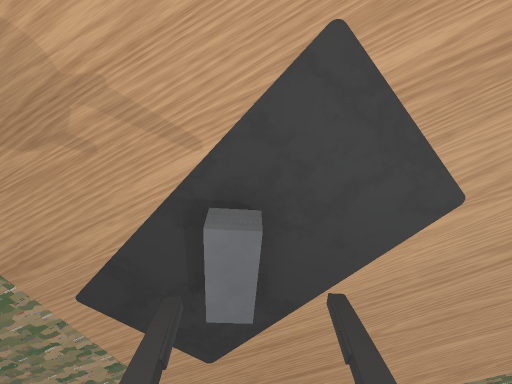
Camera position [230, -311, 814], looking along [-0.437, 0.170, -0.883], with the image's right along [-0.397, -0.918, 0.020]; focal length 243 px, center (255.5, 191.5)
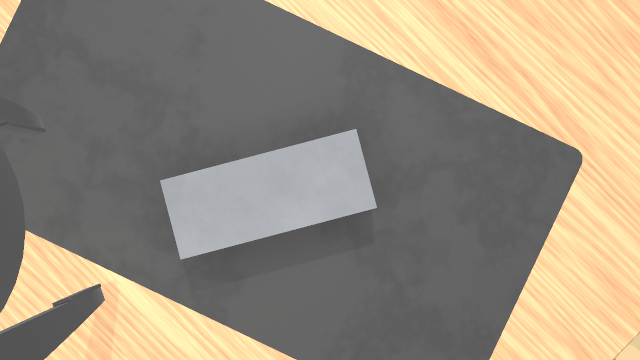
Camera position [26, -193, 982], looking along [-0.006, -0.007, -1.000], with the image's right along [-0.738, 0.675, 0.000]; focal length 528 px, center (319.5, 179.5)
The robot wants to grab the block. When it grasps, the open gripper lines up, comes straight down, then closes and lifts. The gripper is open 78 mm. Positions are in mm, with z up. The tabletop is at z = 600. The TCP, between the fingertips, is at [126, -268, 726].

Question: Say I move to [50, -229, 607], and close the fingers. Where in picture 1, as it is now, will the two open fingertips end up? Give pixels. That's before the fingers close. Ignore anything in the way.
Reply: [214, 261] and [283, 259]

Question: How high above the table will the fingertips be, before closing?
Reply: 7 mm

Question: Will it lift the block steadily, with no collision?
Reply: No.
